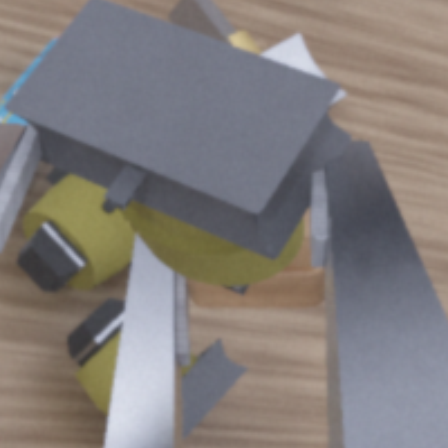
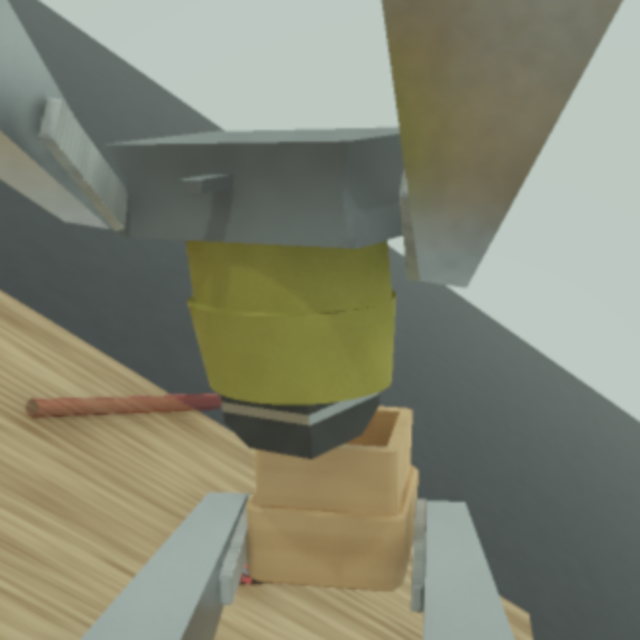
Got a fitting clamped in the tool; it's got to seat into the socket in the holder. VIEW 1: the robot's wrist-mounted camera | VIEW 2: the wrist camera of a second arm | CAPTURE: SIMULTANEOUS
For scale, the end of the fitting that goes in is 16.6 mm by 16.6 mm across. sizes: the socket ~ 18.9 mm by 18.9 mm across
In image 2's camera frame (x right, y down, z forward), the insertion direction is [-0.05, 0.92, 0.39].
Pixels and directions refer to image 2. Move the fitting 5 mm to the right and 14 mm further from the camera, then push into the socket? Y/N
No. Tilt the fitting's back end 6.0° to the right, pivoting on its tip. Turn it 28.5° anticlockwise, as seen from its back end. Then make that move, and push it straight in.
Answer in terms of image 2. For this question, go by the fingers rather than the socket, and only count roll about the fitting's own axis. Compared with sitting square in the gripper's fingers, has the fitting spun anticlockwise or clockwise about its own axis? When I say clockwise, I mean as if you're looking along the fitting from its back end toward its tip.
Clockwise
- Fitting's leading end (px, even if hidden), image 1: (232, 250)
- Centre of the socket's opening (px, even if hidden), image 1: (250, 182)
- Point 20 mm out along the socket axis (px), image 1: (240, 117)
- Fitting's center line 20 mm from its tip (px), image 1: (206, 187)
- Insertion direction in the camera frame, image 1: [0.03, 0.57, 0.82]
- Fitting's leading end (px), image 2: (306, 441)
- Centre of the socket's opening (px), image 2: (337, 424)
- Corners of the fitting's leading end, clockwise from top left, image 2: (249, 448), (301, 425), (362, 434), (312, 459)
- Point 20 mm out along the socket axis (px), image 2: (339, 304)
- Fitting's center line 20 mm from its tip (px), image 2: (292, 311)
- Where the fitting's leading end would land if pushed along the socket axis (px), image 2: (306, 453)
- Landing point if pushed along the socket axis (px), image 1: (233, 255)
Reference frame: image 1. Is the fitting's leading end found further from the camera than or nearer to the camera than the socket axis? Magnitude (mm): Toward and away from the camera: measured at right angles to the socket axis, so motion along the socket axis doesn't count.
14 mm nearer
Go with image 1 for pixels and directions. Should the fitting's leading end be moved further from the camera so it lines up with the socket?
Yes
